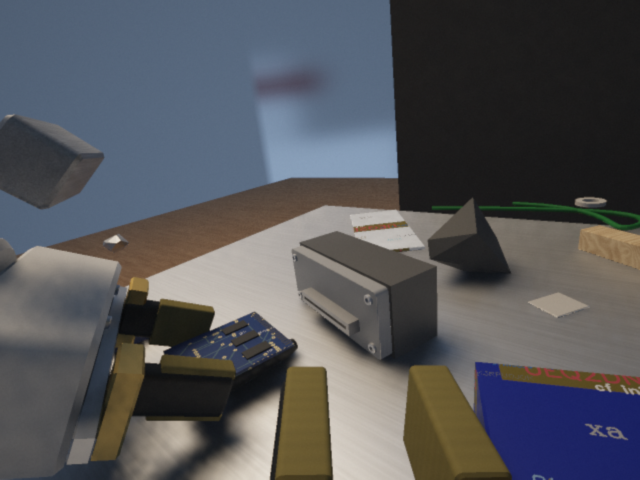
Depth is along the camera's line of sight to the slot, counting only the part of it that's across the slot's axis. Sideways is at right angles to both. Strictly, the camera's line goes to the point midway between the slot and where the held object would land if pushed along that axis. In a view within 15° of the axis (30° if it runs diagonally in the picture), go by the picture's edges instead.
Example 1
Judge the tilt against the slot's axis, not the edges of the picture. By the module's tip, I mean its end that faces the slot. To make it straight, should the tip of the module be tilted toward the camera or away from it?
The tip should be tilted 4° toward the camera.
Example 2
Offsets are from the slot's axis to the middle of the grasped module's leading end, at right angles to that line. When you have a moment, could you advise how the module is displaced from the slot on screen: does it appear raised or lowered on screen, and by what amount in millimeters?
Raised, 3 mm
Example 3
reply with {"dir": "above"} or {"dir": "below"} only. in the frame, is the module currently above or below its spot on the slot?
{"dir": "above"}
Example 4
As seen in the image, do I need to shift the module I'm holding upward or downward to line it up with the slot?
downward
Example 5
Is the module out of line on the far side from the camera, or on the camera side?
On the far side from the camera, 4 mm.
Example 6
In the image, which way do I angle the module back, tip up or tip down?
Tip down
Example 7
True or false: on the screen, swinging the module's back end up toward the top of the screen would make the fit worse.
False
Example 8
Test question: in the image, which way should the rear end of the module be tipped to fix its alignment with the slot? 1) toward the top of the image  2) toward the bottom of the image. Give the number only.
1
